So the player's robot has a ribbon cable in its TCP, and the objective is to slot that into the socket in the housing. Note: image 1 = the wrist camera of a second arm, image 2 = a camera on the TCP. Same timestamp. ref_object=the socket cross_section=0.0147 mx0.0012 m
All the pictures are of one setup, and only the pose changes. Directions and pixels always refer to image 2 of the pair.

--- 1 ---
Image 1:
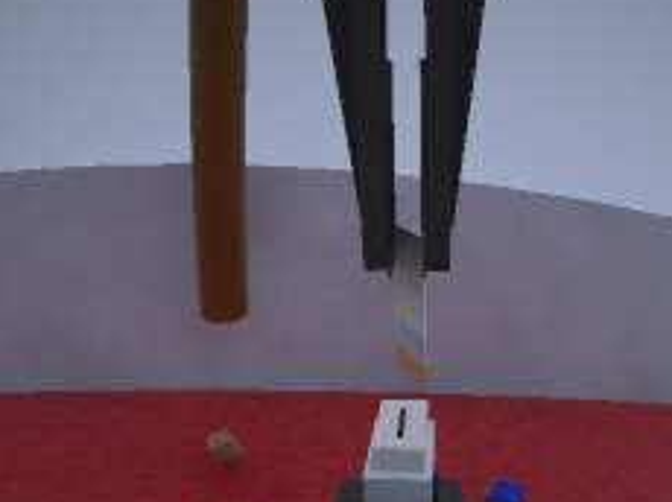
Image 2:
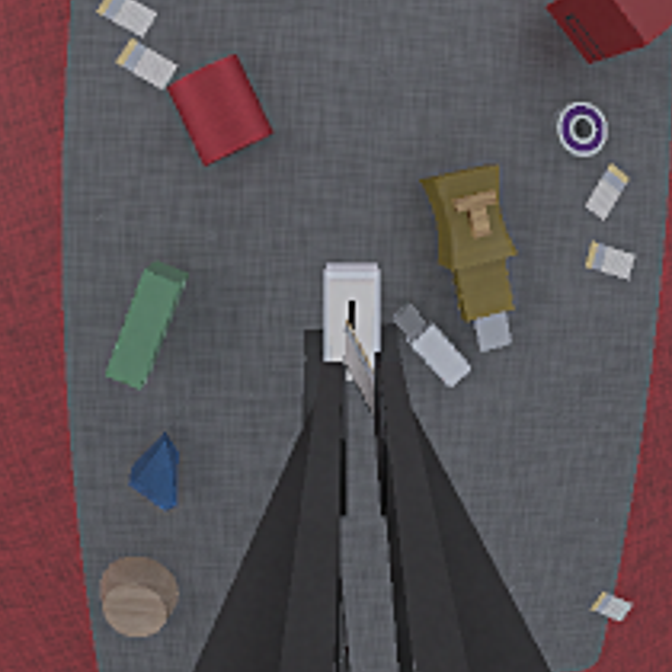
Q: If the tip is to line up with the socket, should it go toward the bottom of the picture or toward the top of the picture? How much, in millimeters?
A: up, 0.8 mm
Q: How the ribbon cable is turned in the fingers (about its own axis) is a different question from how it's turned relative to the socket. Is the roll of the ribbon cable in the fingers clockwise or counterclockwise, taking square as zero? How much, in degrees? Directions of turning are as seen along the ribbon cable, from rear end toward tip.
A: counterclockwise, 27°
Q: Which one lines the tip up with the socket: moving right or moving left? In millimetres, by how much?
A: left, 1.8 mm
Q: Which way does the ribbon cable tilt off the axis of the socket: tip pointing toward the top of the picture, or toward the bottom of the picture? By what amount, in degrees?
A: up, 6°
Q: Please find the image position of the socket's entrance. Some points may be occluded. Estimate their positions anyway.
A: (351, 332)

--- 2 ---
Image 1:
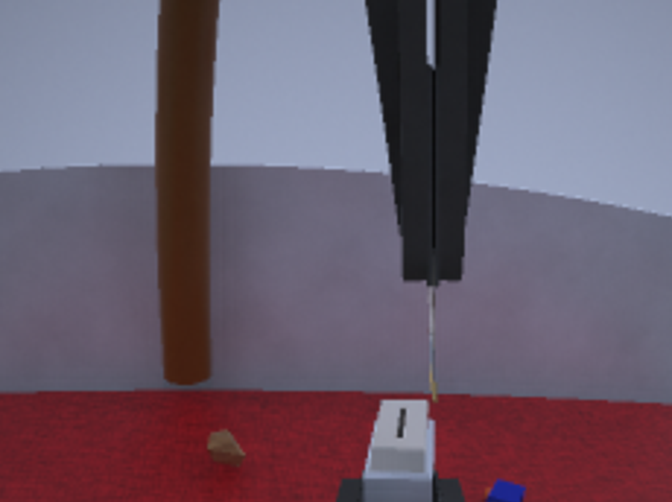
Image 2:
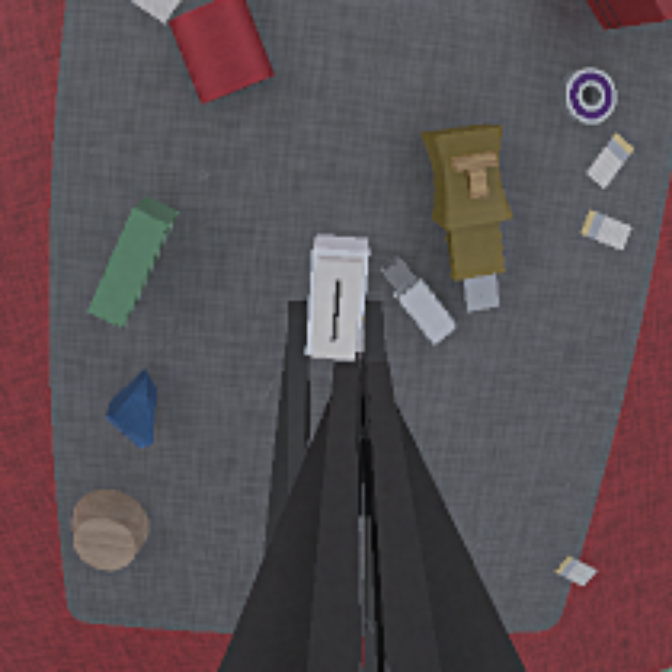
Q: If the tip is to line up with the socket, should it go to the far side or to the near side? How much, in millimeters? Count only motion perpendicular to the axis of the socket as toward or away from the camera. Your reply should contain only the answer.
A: near side, 5.4 mm
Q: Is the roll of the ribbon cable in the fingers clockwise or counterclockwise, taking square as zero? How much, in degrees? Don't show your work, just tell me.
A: 0°
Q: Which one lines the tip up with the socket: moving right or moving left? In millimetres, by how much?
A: left, 5.9 mm
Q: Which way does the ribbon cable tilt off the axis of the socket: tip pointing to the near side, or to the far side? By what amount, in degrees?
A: far side, 1°
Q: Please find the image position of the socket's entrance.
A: (336, 311)

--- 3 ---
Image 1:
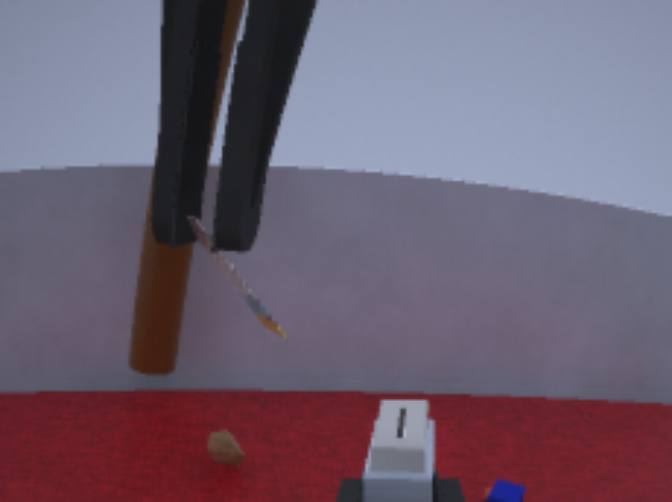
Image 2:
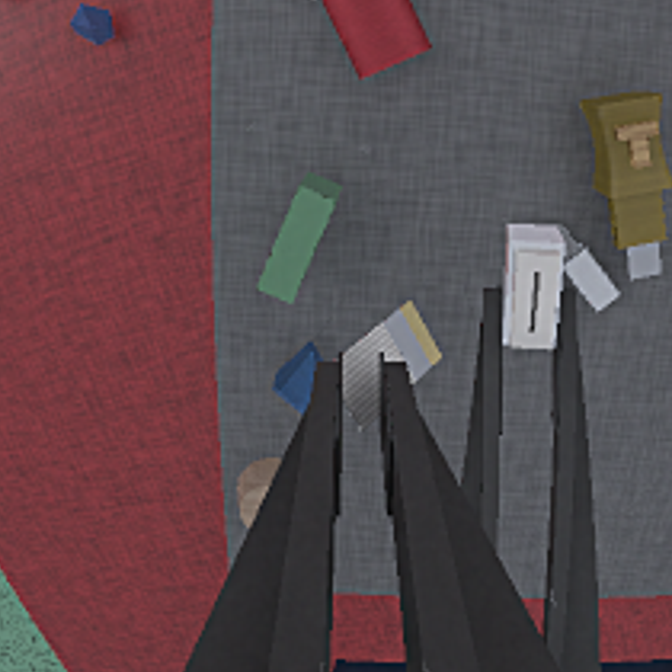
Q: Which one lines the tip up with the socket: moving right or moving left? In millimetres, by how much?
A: right, 24.3 mm
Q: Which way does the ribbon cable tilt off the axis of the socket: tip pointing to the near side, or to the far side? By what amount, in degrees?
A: near side, 12°
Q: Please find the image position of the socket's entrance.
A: (535, 302)

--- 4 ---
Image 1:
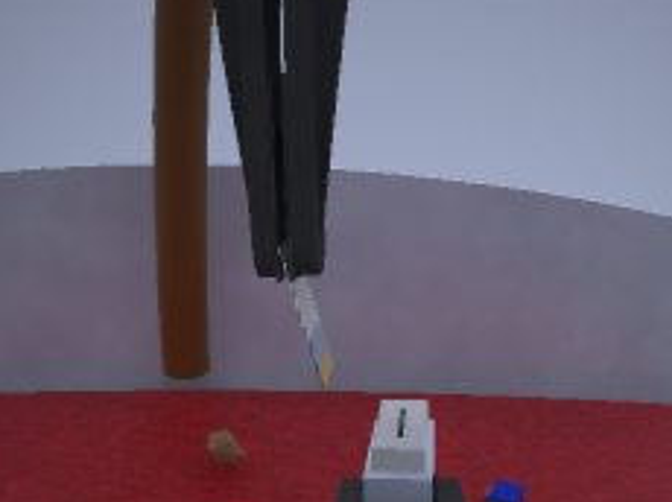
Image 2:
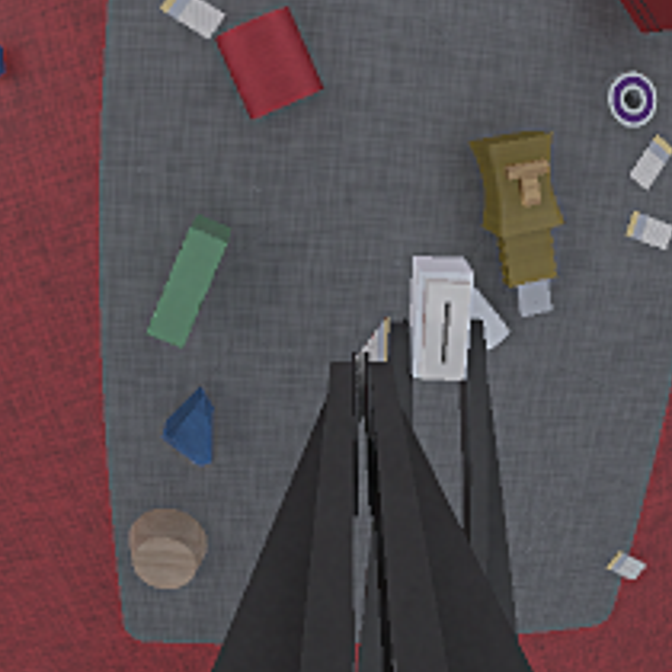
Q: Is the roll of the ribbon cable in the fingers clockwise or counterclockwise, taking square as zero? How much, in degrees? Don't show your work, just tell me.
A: 0°
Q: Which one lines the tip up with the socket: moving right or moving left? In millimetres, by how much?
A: right, 13.8 mm
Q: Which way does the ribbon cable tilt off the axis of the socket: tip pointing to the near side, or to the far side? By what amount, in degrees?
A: far side, 4°
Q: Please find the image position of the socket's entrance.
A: (445, 333)

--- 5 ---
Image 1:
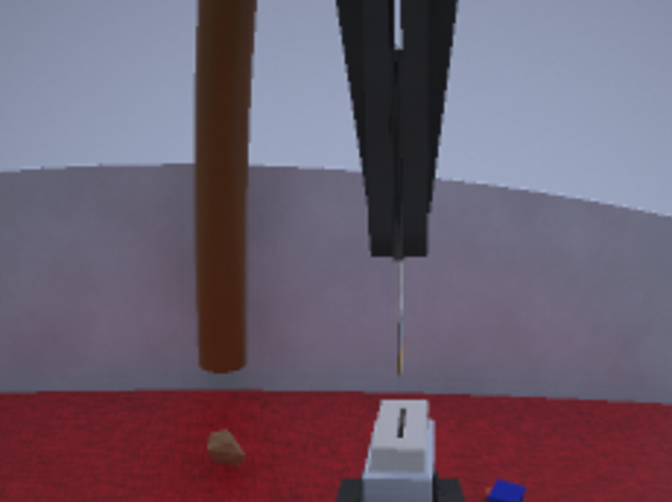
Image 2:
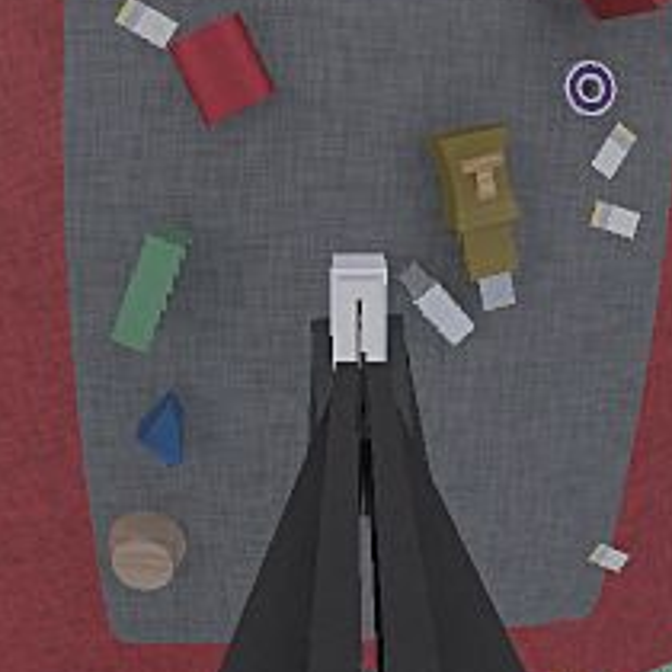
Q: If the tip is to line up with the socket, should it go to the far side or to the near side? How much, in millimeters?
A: 0.0 mm
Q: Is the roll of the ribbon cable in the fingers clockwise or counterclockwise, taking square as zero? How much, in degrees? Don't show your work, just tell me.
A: 0°
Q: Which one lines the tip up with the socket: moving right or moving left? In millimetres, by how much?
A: 0.0 mm
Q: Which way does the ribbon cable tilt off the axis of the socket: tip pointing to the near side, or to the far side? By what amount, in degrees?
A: 0°
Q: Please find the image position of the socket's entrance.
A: (359, 328)
